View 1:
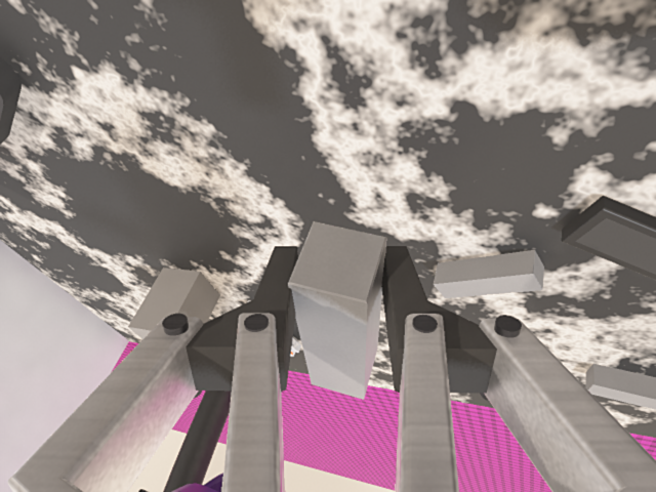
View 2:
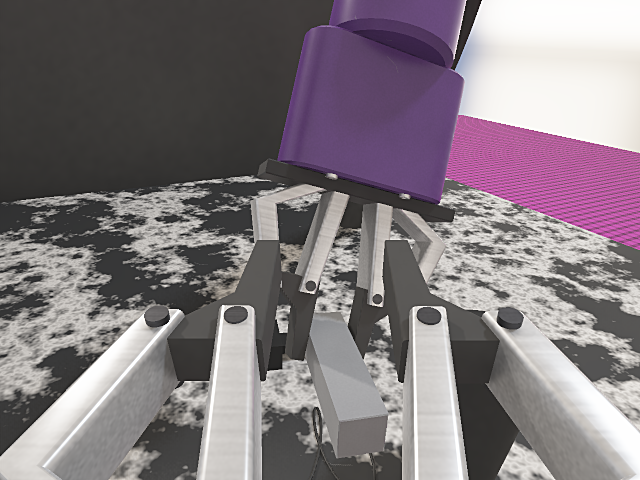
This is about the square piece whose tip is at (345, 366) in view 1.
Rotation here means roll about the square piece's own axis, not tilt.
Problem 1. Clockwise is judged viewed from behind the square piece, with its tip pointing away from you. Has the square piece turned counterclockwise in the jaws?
No
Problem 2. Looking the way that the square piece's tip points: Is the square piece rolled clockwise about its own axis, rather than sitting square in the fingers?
Yes
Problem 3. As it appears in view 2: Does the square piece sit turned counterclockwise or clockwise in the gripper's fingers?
Counterclockwise
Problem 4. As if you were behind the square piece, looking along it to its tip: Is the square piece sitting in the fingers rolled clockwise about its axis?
Yes
